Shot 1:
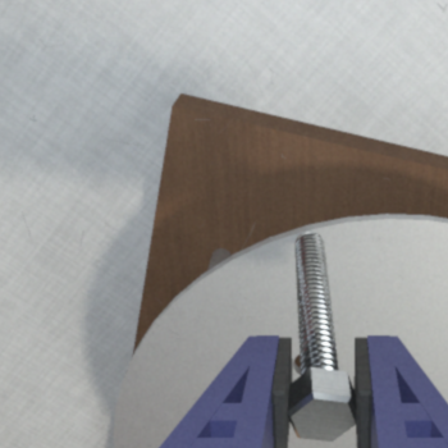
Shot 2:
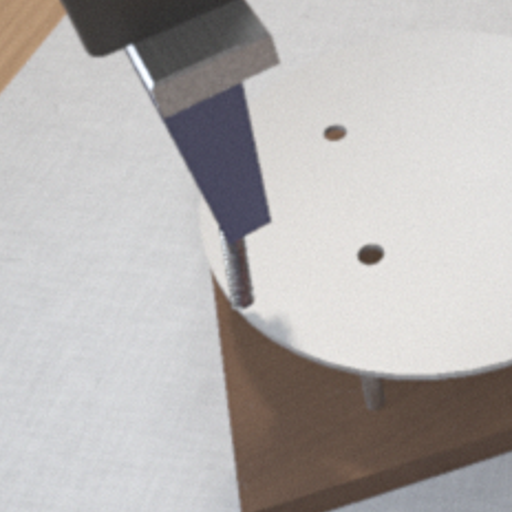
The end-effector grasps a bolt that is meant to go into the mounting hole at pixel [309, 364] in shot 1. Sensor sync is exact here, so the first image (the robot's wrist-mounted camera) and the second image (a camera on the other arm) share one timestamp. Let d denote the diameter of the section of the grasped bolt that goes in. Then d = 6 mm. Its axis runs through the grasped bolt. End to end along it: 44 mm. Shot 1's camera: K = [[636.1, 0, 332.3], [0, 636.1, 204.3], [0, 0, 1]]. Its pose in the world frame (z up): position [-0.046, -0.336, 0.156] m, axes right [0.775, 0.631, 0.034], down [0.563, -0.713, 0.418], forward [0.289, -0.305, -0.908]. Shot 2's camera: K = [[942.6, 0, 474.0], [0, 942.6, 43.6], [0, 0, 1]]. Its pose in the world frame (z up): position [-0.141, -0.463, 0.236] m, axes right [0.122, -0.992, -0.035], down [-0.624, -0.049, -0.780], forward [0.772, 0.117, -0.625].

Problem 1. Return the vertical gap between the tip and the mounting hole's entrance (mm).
5.2 mm
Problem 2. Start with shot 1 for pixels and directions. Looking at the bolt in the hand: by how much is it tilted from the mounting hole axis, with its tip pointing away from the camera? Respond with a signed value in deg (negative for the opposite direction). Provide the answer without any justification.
-6
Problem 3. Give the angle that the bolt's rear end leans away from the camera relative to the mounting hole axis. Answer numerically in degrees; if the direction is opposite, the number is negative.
6
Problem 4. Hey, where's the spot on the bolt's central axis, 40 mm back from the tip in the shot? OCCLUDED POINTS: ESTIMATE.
(321, 397)
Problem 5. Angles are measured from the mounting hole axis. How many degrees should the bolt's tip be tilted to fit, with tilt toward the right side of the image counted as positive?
3°
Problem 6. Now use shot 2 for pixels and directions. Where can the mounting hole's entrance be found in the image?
(370, 254)
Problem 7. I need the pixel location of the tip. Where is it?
(243, 301)
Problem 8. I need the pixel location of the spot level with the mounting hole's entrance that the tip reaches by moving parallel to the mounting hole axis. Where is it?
(246, 314)
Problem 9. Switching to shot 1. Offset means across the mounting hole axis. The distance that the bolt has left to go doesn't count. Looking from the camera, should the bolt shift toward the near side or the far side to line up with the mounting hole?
Far side
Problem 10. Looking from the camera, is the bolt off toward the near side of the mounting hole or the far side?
Near side
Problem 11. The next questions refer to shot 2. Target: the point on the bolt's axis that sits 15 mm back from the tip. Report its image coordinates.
(236, 257)
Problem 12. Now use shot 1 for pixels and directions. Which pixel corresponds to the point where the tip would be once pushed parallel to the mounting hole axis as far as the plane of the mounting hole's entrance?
(309, 231)
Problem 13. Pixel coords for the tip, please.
(309, 243)
